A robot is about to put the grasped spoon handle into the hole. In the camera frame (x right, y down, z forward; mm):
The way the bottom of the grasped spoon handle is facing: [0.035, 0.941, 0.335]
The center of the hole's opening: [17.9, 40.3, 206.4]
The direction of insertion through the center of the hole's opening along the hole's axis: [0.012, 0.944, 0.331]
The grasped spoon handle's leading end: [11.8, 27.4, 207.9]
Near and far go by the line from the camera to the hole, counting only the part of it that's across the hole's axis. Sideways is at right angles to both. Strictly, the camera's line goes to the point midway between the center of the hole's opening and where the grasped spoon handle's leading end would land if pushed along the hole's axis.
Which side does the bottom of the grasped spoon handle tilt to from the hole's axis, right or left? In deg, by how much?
1 deg right

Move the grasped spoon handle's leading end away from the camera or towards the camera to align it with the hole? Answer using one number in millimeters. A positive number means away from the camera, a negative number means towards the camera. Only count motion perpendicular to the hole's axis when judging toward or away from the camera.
-5.3

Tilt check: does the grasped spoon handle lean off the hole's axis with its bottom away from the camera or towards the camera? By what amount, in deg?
0 deg

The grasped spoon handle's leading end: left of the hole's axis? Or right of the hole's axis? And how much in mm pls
6.4 mm left
